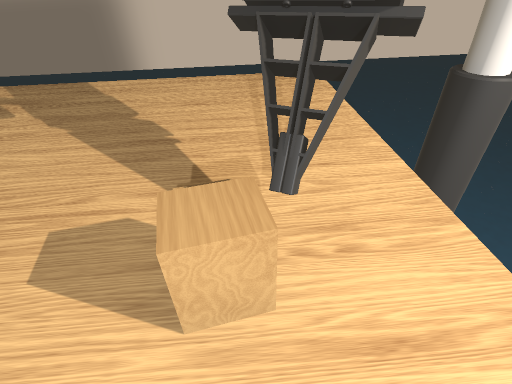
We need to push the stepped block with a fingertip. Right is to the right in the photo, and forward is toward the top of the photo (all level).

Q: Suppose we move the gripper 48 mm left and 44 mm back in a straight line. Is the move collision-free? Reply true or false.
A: false
